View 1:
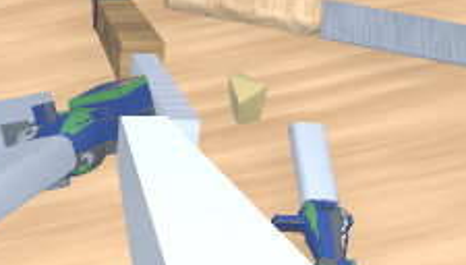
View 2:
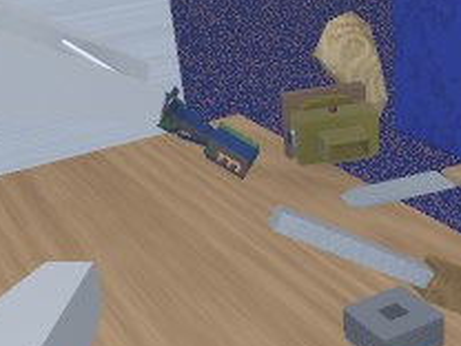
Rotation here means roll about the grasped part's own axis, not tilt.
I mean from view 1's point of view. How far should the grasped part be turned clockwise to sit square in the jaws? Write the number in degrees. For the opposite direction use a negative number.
19
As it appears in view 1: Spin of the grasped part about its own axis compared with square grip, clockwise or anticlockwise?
anticlockwise
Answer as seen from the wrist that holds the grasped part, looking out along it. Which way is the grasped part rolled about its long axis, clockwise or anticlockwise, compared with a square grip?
anticlockwise
